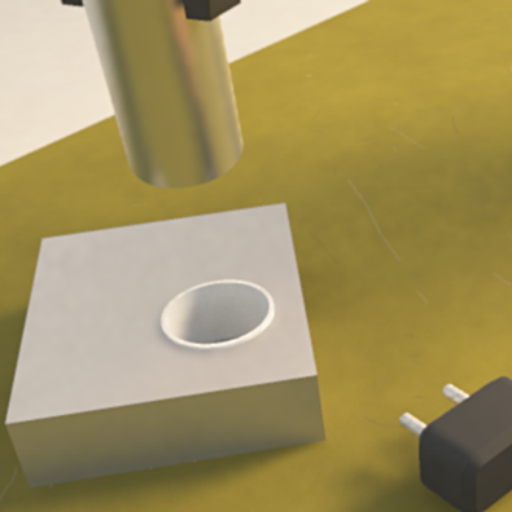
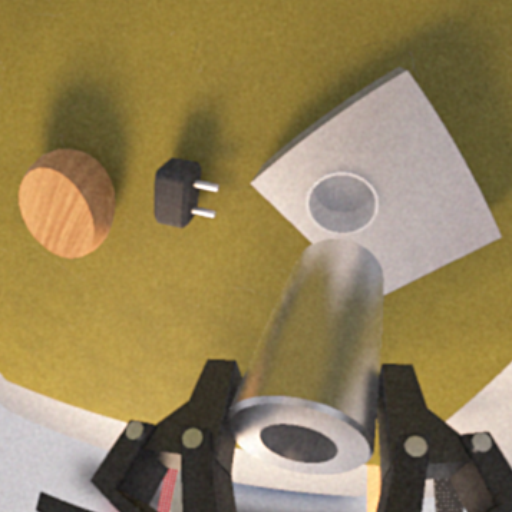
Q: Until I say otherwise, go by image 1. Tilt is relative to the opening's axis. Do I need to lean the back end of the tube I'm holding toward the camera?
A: No.
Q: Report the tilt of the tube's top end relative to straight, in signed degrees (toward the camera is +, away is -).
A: +10°
